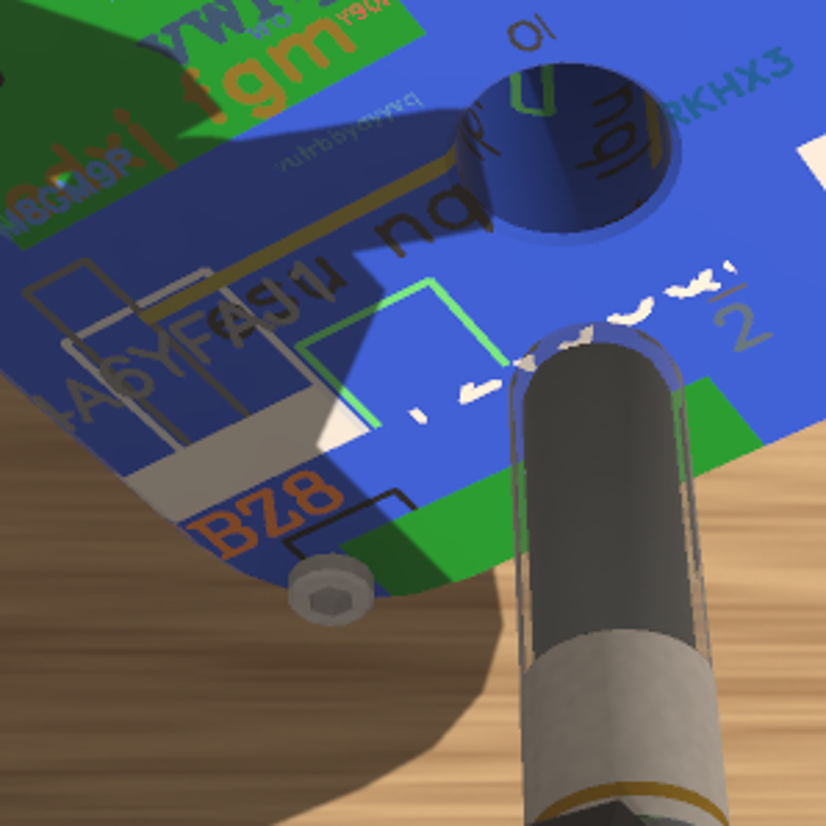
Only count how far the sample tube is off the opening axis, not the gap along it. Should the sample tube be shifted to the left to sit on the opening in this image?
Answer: Yes

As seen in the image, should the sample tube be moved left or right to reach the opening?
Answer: Left
